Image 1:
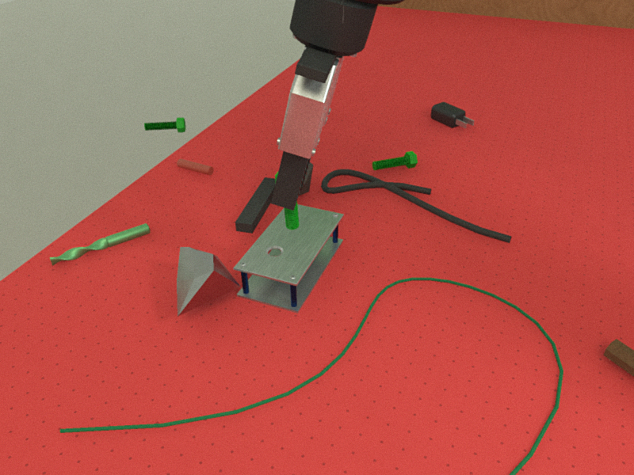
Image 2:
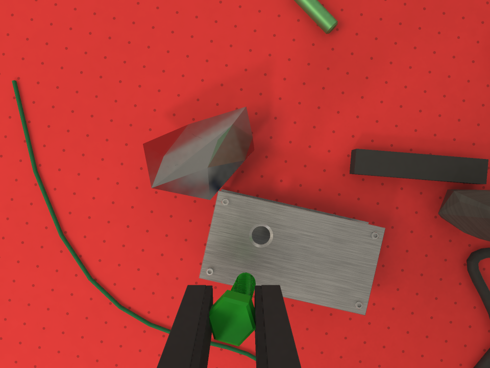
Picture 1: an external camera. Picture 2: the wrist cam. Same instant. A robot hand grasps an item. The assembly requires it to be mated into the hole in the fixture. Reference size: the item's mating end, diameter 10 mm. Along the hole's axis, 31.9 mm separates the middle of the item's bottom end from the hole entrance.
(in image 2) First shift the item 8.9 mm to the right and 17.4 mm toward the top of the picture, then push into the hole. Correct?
No. Tilt the item's back end 6.4° to the right, pivoting on its tip. Then make that move, and slide it straight in.
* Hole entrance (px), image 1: [274, 251]
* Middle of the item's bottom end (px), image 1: [292, 225]
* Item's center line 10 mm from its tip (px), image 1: [291, 215]
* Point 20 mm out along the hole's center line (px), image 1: [273, 230]
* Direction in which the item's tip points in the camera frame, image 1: [0.04, 0.74, 0.67]
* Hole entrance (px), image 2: [261, 235]
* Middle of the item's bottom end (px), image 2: [245, 282]
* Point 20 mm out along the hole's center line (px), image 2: [262, 242]
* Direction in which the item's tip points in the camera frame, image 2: [0.11, -0.01, 0.99]
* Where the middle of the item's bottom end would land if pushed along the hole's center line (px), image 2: [245, 265]
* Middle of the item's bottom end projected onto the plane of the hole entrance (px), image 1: [294, 260]
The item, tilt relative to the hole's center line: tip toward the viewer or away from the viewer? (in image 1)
Away
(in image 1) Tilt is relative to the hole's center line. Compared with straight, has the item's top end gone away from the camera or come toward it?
Toward
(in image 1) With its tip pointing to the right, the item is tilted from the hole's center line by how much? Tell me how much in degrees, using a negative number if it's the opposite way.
+2.1
